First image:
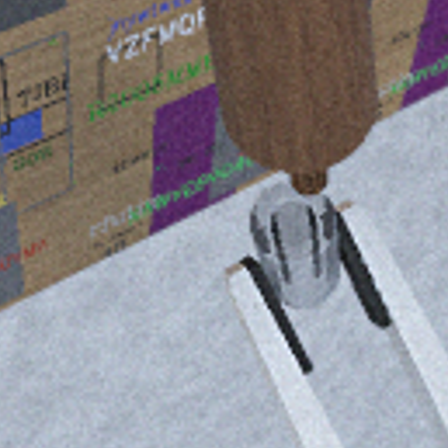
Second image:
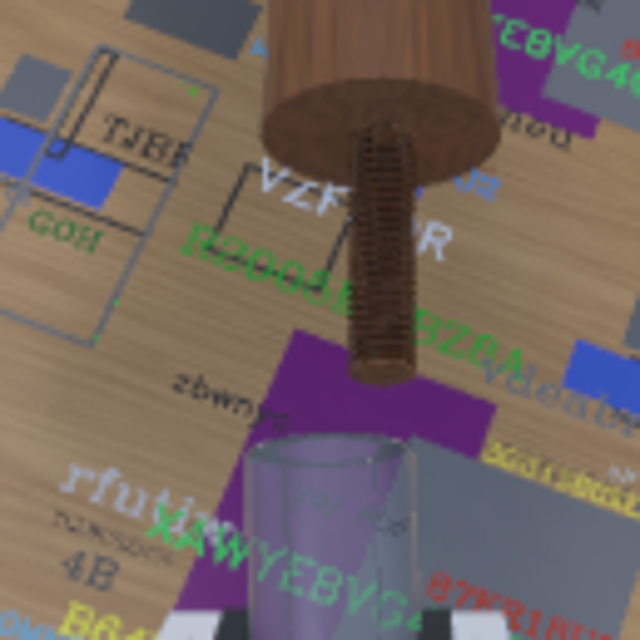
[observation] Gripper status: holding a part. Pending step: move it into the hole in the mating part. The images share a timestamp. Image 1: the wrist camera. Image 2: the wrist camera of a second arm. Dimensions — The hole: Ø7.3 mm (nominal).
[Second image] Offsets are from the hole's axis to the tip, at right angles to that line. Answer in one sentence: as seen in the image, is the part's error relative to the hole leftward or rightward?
Its error is rightward.

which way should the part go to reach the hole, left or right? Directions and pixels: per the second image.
left

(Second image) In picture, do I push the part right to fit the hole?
No

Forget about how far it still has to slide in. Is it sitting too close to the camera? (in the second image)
No

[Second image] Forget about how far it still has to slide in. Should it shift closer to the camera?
Yes

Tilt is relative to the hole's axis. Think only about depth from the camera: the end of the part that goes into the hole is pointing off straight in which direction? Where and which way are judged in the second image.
Toward the camera

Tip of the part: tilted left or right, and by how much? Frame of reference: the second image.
Left by 2°

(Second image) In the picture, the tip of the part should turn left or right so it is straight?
right
